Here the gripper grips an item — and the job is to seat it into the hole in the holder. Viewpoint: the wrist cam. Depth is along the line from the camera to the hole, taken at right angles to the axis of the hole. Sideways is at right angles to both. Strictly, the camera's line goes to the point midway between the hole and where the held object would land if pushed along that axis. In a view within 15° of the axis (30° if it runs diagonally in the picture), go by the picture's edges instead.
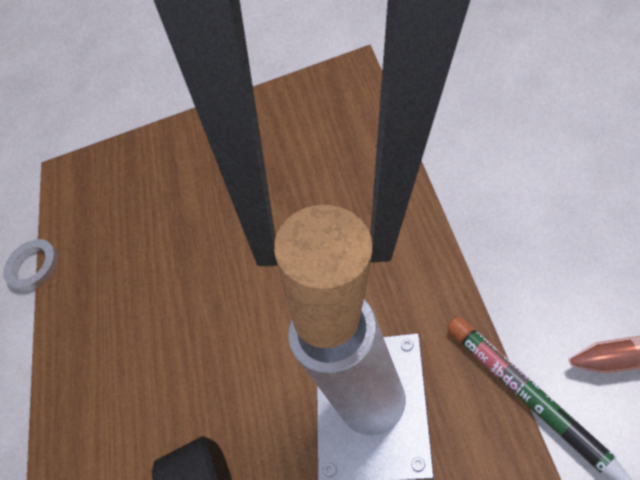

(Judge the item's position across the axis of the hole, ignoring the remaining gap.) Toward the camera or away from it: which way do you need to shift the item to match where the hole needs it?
Away
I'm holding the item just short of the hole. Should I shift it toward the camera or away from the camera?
I should shift it away from the camera.
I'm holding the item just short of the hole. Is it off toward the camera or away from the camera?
It's off toward the camera.
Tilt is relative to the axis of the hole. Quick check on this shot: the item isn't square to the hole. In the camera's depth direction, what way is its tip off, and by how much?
Away from the camera, 6°
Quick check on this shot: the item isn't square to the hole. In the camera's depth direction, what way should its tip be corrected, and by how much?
Toward the camera, 6°
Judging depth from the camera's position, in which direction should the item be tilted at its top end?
Away from the camera's position
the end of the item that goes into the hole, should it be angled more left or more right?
right
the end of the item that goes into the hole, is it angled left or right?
left
